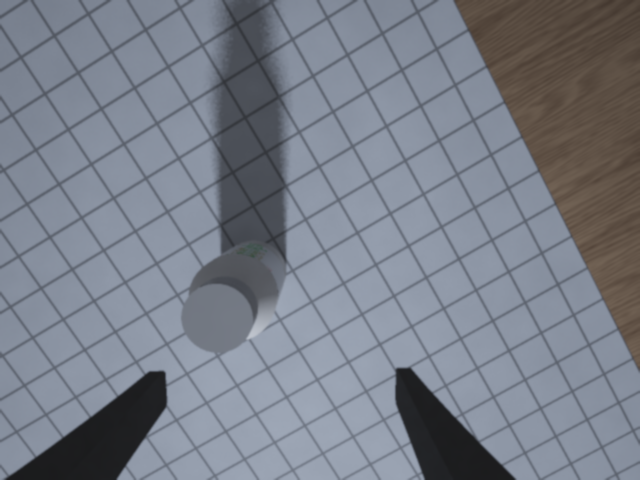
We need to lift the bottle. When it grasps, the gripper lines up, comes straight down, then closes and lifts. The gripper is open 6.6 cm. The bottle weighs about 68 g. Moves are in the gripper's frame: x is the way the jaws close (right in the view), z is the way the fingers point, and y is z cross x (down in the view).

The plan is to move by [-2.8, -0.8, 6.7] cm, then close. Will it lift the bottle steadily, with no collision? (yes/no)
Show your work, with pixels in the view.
Open fingertips: [163, 296] and [304, 295]
Their height above the table: 5.7 cm
Way in: clear.
The fingers overlap it by 2.9 cm from their tips.
Width at the pads: 4.0 cm
Once gripped, the pads press on it head-on.
Weight: about 68 g
Center of mass: [241, 287], 0.1 cm horizontally from the middle of where it's gripped
The pads can hold that.
Answer: yes
